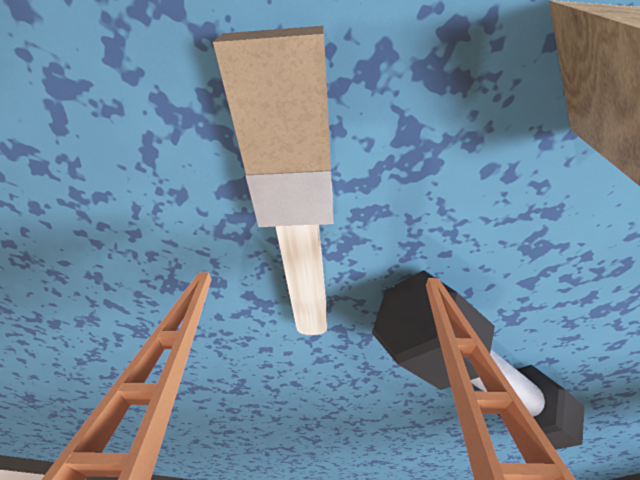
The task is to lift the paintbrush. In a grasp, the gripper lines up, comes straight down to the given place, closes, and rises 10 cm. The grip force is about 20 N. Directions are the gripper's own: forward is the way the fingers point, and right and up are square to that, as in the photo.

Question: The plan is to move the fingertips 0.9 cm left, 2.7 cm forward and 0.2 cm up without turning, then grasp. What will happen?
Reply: The fingers miss it, and close on air.

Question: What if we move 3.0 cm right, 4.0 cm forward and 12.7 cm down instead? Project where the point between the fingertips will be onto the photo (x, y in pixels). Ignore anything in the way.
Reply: (358, 353)

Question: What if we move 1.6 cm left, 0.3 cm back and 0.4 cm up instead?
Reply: (272, 276)

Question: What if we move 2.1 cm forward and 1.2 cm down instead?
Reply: (319, 260)

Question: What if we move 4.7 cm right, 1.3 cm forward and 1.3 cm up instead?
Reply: (447, 233)

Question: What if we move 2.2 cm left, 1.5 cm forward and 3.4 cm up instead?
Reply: (253, 175)

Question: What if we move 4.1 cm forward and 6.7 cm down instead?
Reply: (318, 299)
